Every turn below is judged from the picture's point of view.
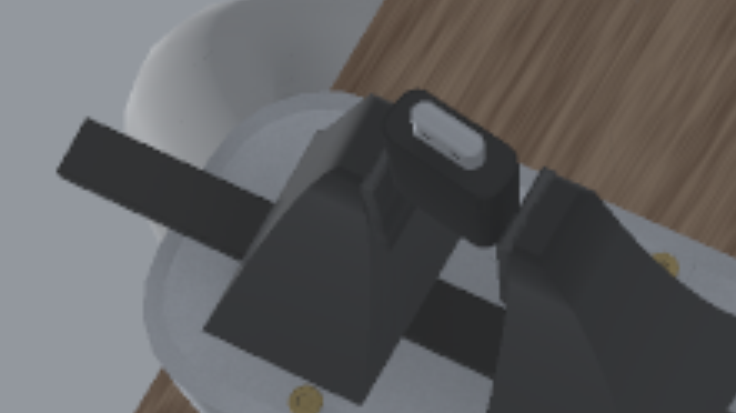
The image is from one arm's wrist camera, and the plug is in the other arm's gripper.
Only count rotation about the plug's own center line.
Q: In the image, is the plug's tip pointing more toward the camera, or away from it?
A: Toward

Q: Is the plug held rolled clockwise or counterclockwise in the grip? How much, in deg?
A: 9° clockwise

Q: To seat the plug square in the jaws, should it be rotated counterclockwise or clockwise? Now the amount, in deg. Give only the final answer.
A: 9° counterclockwise
